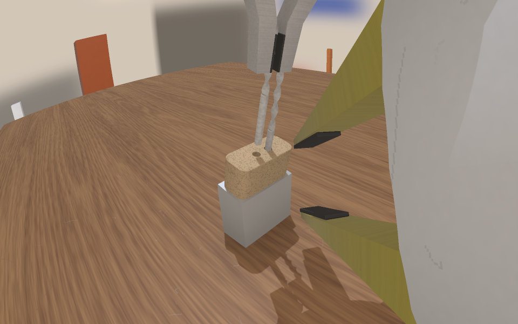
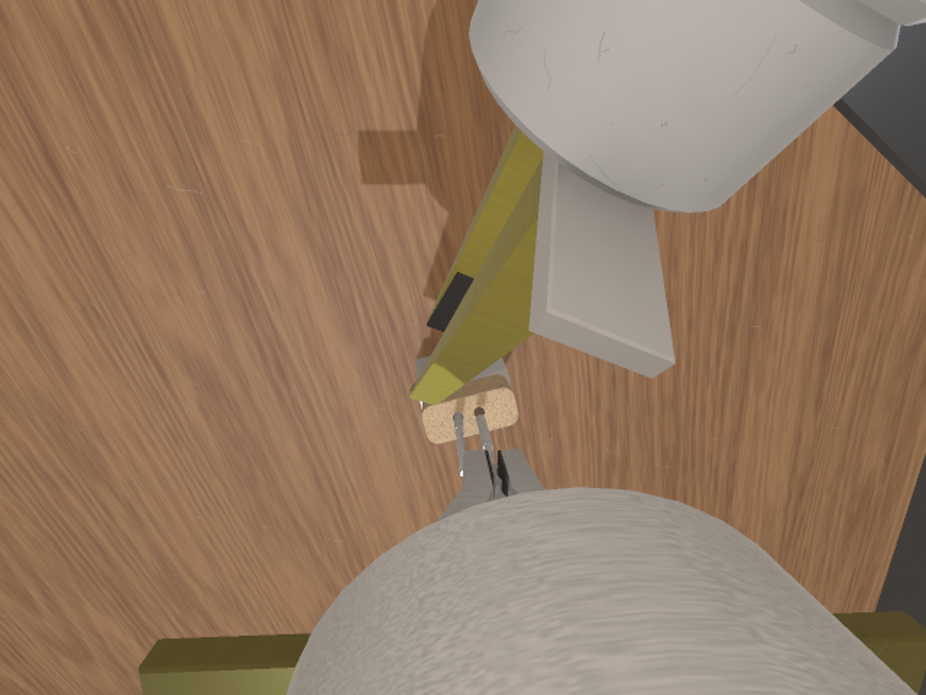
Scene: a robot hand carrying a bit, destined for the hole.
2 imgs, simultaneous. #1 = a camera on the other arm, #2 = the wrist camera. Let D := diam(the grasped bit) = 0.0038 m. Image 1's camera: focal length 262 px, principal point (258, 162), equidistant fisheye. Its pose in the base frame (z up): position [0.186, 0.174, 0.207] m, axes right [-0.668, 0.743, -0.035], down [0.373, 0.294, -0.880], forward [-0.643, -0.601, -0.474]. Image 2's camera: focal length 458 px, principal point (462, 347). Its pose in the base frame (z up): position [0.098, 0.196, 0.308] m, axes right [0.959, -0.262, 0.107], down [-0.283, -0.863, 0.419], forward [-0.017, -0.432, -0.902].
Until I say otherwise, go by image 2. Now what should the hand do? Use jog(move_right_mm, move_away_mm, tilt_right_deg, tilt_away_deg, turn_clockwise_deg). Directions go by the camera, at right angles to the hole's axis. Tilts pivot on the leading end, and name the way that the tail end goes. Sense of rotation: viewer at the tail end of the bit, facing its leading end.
jog(0.0, -0.1, 0, 0, 0)
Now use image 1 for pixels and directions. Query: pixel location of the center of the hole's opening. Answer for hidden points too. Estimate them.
(256, 154)
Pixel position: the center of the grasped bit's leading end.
(257, 143)
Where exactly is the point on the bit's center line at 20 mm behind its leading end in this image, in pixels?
(262, 109)
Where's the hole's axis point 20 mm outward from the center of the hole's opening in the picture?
(261, 121)
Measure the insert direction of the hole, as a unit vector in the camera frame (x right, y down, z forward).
[-0.12, 0.79, 0.60]
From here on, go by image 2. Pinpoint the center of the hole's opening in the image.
(479, 412)
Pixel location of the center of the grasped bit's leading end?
(480, 418)
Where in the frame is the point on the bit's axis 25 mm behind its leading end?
(487, 444)
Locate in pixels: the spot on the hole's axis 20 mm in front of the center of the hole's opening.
(483, 431)
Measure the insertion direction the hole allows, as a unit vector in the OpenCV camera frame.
[-0.06, -0.22, 0.97]
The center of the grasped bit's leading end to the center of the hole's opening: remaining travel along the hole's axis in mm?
6.8 mm
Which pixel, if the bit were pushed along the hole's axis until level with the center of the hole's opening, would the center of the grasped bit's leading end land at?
(479, 412)
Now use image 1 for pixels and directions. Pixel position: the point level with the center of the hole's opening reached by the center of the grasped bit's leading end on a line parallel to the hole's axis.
(256, 154)
